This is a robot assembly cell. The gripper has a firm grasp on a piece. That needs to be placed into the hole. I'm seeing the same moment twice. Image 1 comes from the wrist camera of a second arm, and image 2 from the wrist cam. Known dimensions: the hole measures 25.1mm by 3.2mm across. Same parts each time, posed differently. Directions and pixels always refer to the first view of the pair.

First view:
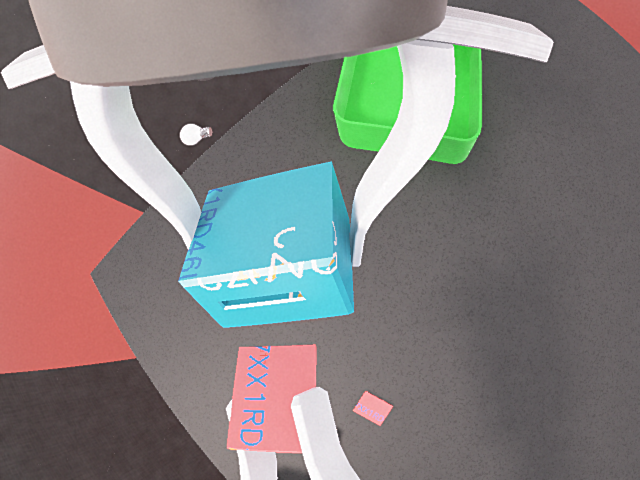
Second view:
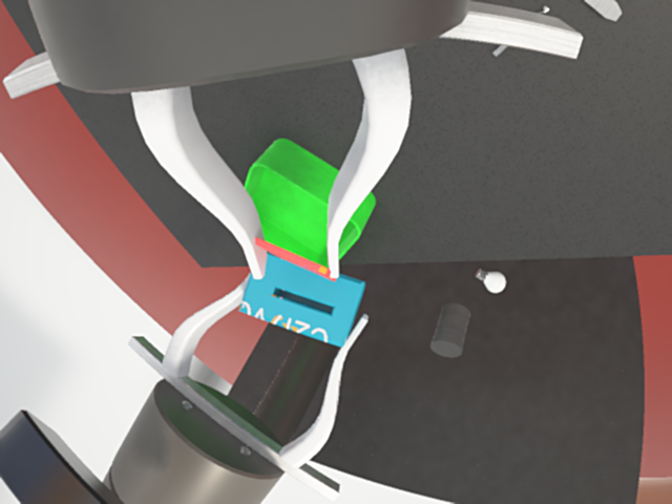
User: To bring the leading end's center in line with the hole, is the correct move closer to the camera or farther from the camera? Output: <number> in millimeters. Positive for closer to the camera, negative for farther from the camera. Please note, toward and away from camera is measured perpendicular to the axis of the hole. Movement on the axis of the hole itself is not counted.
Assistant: 11

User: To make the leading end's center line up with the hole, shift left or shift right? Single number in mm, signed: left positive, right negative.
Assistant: 6

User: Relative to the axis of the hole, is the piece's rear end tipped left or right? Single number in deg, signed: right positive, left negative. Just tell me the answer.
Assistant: 0.0

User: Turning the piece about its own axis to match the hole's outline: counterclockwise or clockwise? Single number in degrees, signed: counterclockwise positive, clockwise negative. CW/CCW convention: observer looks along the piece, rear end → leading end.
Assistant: 5.7

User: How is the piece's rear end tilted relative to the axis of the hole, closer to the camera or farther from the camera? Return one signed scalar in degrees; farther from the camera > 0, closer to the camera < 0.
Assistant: 0.0
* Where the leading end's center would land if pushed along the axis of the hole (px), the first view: (279, 322)

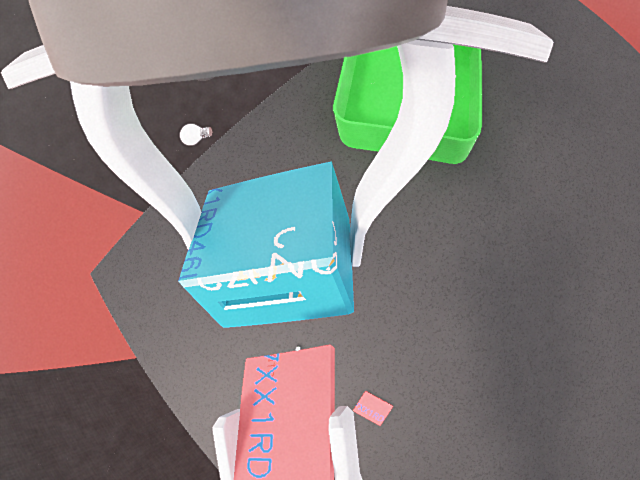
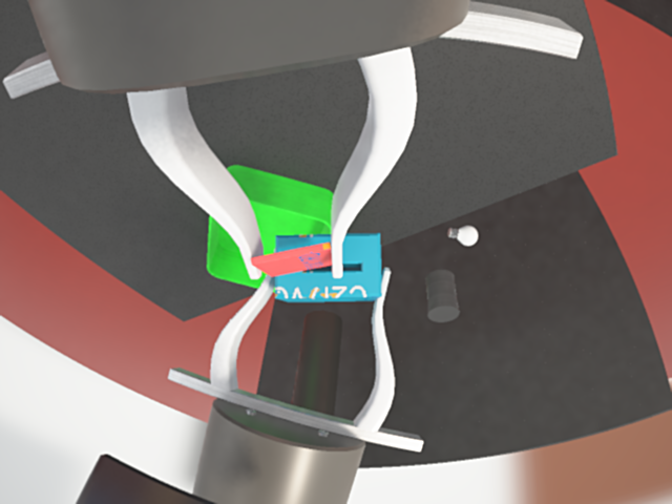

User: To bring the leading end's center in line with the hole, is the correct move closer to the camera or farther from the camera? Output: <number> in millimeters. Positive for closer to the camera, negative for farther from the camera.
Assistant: -7

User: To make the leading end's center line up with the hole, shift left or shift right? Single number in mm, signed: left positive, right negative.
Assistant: 9

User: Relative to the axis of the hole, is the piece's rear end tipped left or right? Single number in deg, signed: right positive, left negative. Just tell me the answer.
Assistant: 0.0

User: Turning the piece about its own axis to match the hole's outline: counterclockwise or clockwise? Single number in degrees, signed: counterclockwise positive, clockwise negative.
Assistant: -10.4

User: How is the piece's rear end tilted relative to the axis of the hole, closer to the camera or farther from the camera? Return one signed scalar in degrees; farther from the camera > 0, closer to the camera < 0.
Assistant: 0.0
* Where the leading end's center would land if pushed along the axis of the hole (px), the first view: (292, 291)
